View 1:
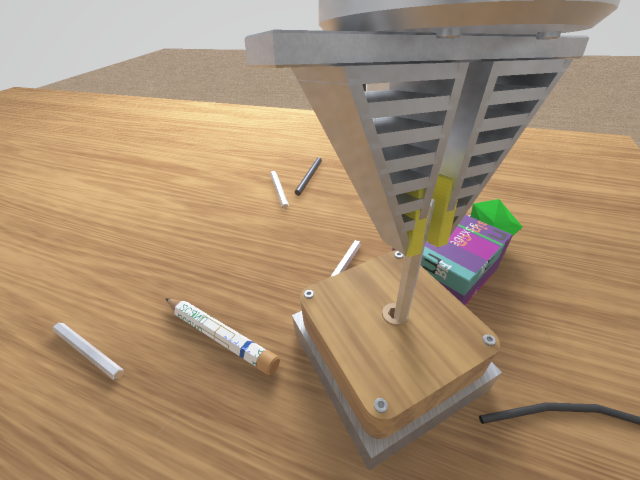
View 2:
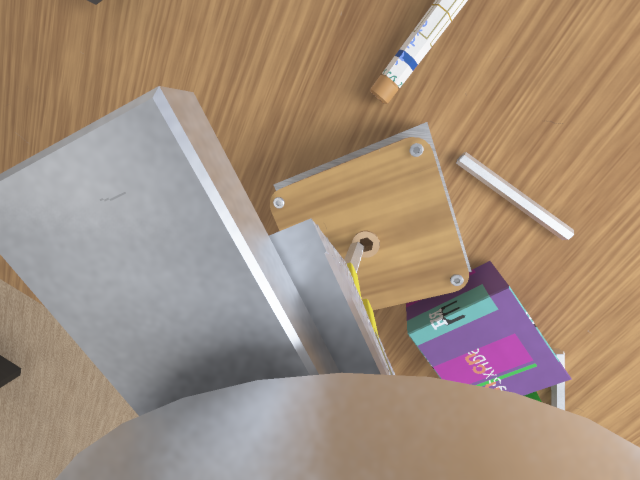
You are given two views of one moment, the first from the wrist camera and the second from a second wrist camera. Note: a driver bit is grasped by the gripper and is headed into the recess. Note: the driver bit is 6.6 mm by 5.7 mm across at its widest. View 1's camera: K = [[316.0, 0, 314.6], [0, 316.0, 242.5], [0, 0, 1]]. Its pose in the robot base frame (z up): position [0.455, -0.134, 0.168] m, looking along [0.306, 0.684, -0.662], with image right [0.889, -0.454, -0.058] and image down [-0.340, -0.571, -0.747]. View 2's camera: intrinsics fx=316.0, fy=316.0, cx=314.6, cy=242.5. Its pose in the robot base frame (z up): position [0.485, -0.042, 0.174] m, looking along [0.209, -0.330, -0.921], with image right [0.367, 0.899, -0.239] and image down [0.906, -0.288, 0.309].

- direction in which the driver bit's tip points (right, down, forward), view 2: [0.24, -0.31, 0.92]
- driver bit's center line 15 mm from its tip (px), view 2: (352, 260)
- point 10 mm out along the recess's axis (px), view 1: (397, 299)

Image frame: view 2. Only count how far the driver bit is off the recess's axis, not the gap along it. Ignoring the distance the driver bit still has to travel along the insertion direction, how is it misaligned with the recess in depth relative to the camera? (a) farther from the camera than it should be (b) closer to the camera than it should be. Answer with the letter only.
a

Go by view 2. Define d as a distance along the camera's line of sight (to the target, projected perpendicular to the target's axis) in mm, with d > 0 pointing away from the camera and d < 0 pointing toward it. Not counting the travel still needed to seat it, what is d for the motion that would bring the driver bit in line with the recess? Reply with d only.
-2.3
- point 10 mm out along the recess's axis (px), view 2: (363, 252)
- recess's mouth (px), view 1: (395, 313)
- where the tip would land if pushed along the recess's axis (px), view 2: (357, 247)
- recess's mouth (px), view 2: (365, 244)
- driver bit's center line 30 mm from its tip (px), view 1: (410, 272)
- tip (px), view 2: (356, 248)
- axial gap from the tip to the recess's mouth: 1.6 mm
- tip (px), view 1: (400, 317)
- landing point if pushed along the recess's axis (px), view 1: (400, 319)
